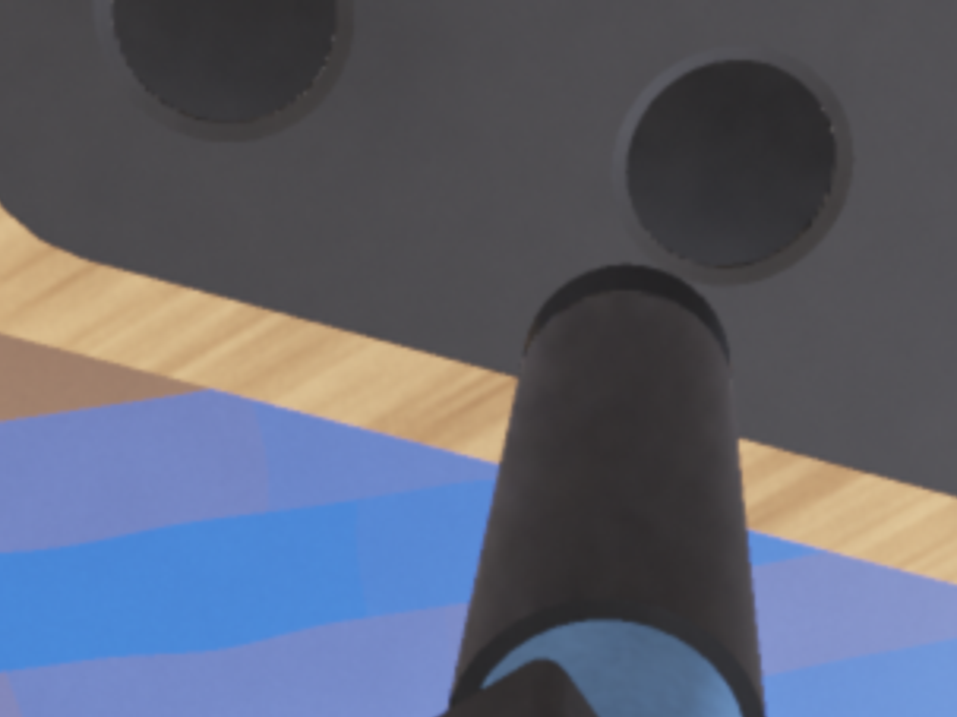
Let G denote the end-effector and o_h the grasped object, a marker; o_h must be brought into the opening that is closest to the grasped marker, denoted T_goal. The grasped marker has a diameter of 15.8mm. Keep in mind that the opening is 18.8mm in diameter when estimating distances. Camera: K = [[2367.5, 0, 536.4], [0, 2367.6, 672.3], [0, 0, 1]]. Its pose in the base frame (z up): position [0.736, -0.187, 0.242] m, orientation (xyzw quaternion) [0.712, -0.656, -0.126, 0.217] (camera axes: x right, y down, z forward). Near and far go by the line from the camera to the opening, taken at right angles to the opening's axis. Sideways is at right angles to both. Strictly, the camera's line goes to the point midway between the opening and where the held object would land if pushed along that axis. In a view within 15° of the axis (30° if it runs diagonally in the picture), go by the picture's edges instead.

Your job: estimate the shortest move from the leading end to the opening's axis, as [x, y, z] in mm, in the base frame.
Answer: [6.4, -13.5, 0.0]
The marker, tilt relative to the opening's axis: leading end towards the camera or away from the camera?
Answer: away
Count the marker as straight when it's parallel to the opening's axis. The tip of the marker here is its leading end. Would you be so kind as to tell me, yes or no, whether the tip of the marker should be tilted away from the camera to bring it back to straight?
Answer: No
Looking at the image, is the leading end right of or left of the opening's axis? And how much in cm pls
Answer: 1.48 cm left
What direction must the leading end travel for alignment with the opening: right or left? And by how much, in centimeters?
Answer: 1.48 cm right
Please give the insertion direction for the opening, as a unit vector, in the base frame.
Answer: [0.00, 0.00, -1.00]
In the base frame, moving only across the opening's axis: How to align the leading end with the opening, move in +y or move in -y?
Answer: -y
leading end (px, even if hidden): (626, 363)
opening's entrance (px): (732, 168)
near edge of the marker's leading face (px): (586, 283)
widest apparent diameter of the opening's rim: 217 px
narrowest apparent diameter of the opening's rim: 200 px
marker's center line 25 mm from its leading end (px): (621, 460)
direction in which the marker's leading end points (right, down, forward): [0.05, -0.38, 0.92]
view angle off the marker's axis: 15 deg
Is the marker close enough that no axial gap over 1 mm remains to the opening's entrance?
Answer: no
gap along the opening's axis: 3.34 cm
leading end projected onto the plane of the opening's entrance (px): (574, 227)
